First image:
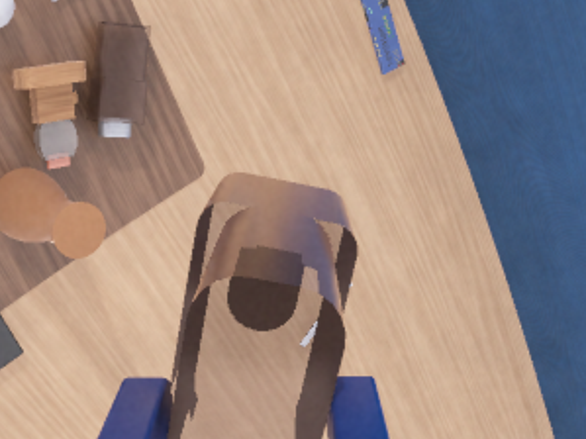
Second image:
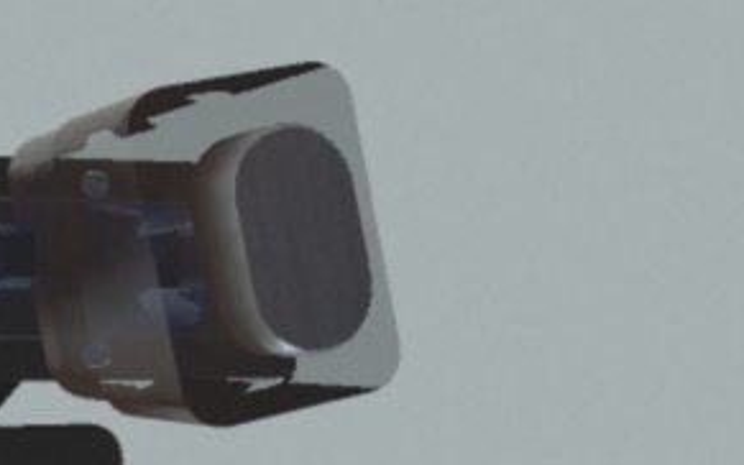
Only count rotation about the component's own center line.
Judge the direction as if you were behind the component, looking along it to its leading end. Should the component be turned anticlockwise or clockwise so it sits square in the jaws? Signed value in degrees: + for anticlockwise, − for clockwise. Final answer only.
12

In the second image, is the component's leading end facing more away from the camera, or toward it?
Toward
